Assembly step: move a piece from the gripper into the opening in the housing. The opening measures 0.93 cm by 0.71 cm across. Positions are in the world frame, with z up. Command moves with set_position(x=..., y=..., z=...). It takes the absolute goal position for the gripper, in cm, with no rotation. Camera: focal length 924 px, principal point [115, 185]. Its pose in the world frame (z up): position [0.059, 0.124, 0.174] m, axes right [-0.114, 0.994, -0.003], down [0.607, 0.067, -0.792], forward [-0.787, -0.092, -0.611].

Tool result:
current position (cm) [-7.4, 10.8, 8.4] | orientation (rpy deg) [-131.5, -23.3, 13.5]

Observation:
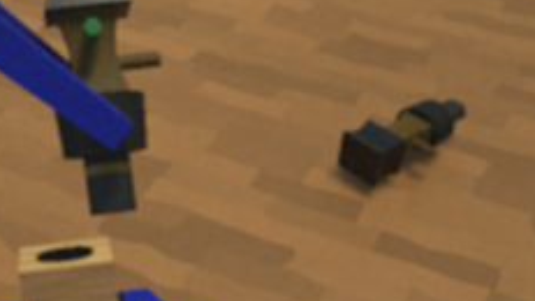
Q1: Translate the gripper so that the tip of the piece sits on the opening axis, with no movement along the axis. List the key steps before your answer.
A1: Now at [-7.4, 10.8, 8.4]
Move by [1.5, -0.6, 0.5]
x: -7.4 + 1.5 = -5.9
y: 10.8 - 0.6 = 10.2
z: 8.4 + 0.5 = 8.9
Final answer: set_position(x=-5.9, y=10.2, z=8.9)

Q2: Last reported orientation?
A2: [-131.5, -23.3, 13.5]

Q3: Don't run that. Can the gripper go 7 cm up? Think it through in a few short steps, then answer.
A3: Now at [-7.4, 10.8, 8.4]
Move by [0.0, 0.0, 7.0]
x: -7.4 + 0.0 = -7.4
y: 10.8 + 0.0 = 10.8
z: 8.4 + 7.0 = 15.4
Final answer: set_position(x=-7.4, y=10.8, z=15.4)
